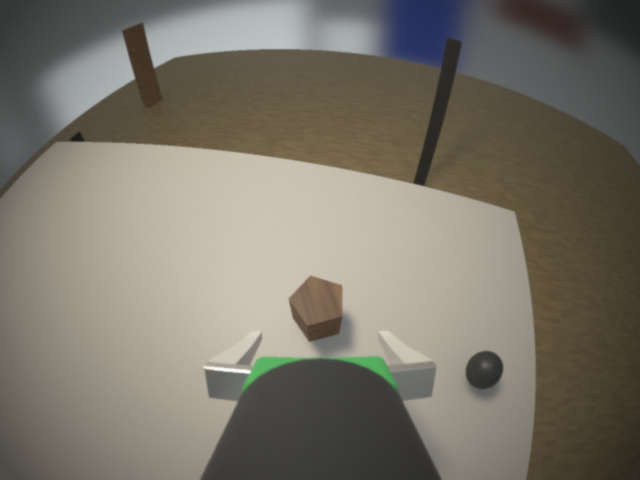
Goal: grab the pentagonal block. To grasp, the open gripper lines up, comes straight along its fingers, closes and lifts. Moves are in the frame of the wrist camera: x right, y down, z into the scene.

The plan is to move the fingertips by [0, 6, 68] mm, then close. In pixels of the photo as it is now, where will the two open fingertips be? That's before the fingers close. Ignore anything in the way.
[277, 316] and [361, 315]

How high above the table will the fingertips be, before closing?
29 mm

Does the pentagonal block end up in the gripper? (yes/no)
yes

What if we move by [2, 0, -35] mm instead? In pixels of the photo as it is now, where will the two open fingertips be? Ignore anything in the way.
[253, 357] and [395, 356]

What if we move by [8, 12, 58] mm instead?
[286, 326] and [373, 325]
